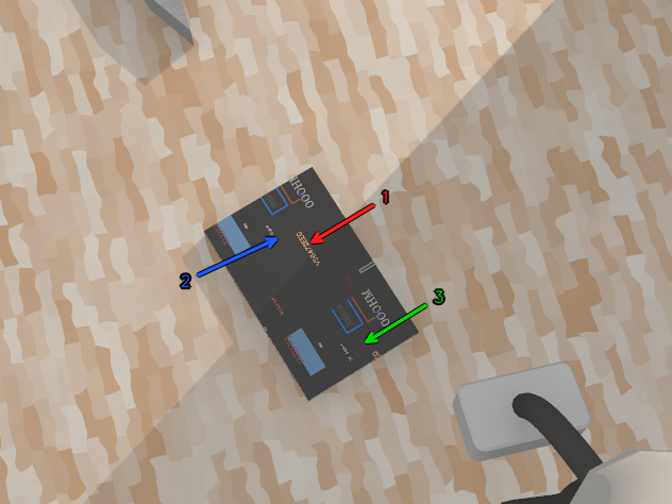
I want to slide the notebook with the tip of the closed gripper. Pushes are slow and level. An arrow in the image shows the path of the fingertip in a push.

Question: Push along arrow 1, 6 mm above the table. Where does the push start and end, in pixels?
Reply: From (373, 205) to (312, 241)

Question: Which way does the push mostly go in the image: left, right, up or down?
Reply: left

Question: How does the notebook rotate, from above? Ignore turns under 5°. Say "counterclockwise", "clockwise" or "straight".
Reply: counterclockwise
